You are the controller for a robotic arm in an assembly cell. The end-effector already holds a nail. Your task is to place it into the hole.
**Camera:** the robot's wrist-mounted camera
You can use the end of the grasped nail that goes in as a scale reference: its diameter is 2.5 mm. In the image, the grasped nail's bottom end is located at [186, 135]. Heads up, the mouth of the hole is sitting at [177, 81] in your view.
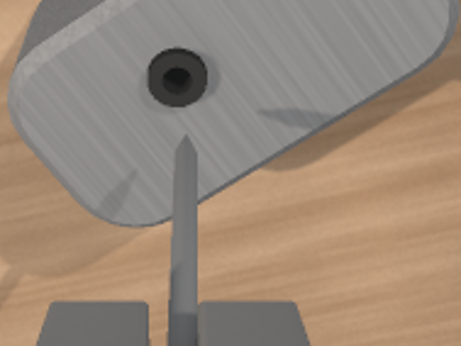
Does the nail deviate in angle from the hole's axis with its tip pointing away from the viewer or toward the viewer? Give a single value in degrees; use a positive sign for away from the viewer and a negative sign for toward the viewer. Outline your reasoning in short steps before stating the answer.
If it were straight, the nail would be seen about 31° from end-on
It's seen about 32° from end-on
Its rear end leans 32 - 31 = 1° away from the viewer, so its tip points toward the viewer
Answer: -1
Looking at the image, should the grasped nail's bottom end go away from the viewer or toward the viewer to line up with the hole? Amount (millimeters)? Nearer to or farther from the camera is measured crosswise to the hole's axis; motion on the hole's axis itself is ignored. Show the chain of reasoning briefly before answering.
Tip at [186, 135], hole at [177, 81]
Gap along the axis ≈ 6.7 mm
Pushed straight in, it lands at [185, 106]
Its miss has a component of 26.0 px away from the viewer
Scale that way ≈ 7.35 px/mm
Offset = 26.0 / 7.35 = 3.5 mm
Answer: Toward, 3.5 mm
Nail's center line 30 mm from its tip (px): [182, 329]
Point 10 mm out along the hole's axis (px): [177, 123]
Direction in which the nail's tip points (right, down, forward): [0.02, -0.35, 0.94]
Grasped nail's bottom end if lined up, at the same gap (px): [177, 108]
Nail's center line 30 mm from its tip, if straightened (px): [190, 323]
